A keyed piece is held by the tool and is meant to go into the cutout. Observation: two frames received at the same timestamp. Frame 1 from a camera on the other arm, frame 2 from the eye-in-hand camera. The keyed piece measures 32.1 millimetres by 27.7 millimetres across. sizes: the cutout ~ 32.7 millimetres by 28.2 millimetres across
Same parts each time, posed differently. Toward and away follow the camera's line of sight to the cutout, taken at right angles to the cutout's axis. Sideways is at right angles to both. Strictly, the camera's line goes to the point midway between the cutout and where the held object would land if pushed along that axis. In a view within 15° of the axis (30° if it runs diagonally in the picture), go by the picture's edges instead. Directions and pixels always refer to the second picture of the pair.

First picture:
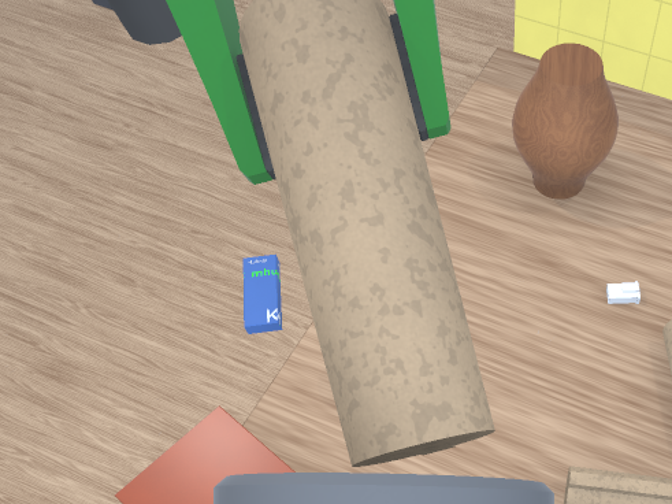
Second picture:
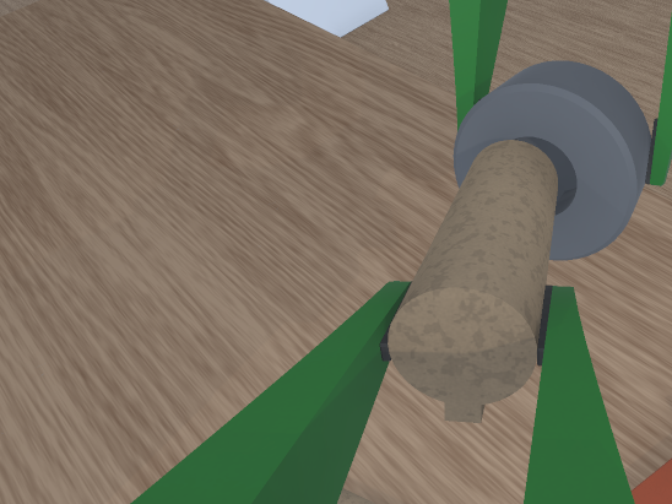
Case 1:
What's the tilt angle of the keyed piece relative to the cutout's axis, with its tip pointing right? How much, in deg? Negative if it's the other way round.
-10
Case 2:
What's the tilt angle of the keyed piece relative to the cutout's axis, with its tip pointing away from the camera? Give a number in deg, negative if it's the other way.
+12

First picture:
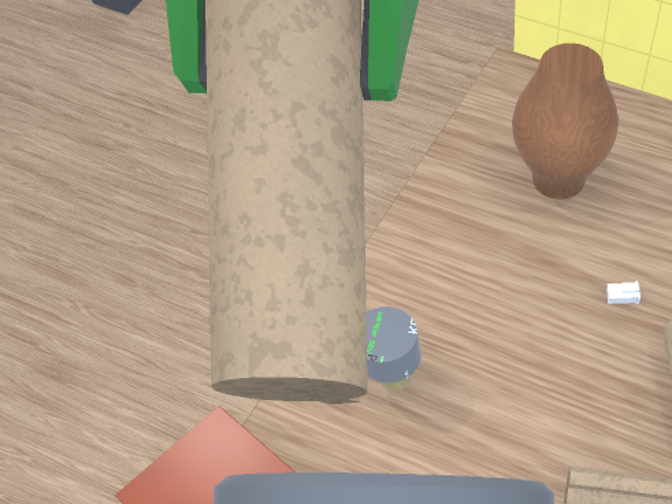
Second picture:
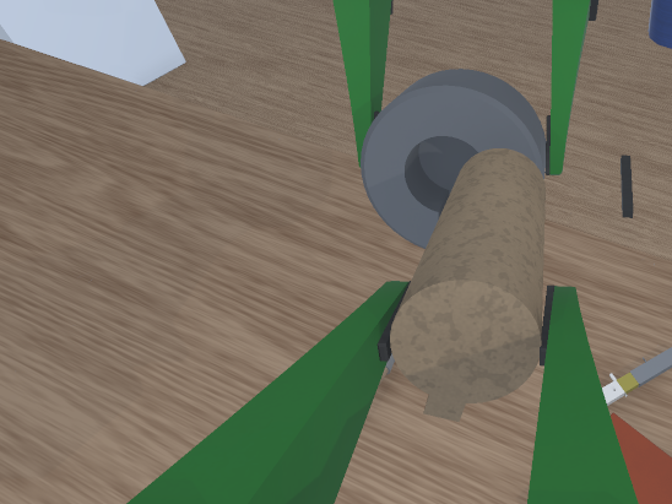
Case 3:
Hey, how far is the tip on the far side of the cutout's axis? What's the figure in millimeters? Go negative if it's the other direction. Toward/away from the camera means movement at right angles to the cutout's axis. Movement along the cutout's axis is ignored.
-10.0
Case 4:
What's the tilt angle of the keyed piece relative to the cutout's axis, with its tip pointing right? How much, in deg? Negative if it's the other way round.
-1
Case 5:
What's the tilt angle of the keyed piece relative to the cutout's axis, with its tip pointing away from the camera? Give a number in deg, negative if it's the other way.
+2

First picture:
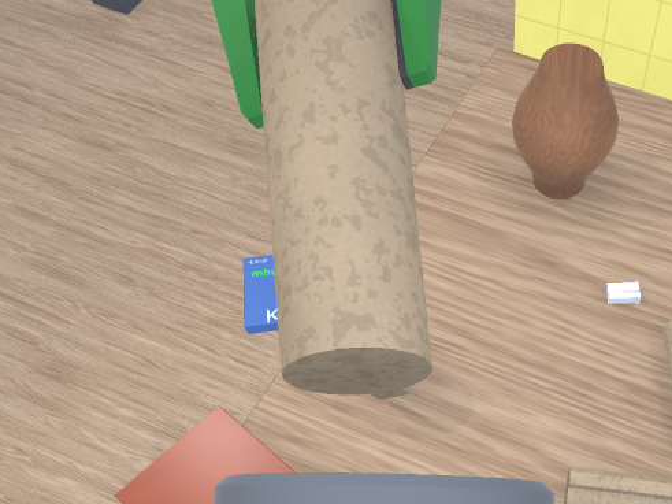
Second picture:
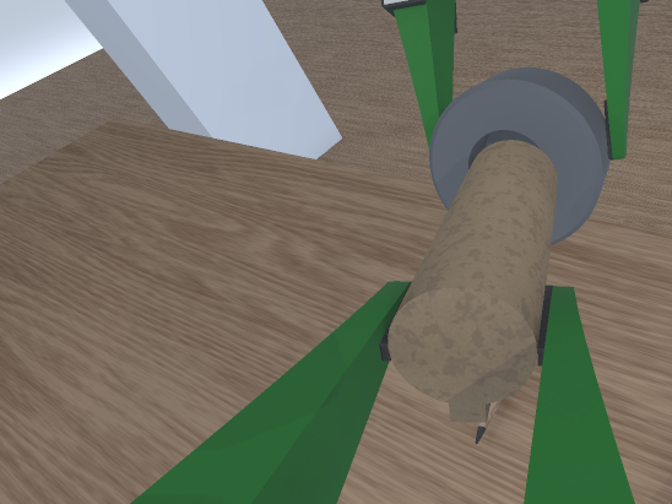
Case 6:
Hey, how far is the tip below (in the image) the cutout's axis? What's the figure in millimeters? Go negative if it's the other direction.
-2.8
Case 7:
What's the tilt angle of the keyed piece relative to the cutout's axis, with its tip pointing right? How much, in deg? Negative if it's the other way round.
-8
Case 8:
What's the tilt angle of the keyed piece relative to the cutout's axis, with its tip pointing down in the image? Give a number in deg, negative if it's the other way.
-4

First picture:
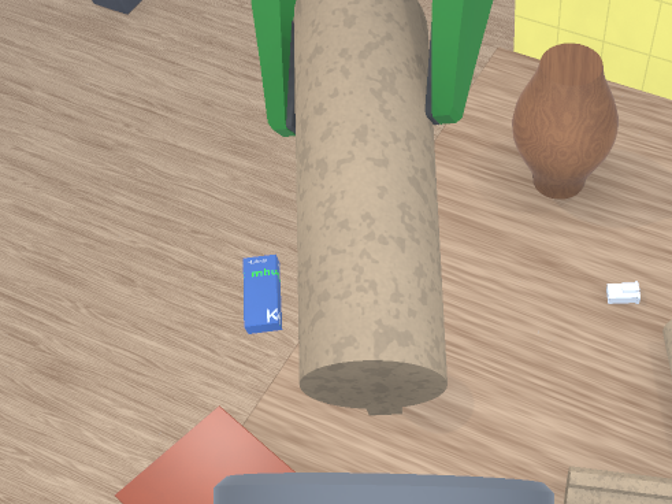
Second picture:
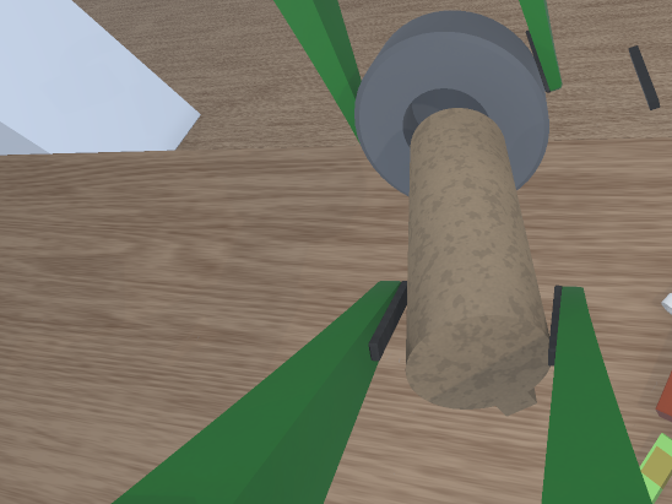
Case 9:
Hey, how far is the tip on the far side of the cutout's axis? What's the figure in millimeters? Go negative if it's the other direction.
-2.8
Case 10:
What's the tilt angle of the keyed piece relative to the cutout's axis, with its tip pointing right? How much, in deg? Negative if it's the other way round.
-8
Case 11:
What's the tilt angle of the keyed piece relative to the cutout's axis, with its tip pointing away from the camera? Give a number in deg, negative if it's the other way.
-4
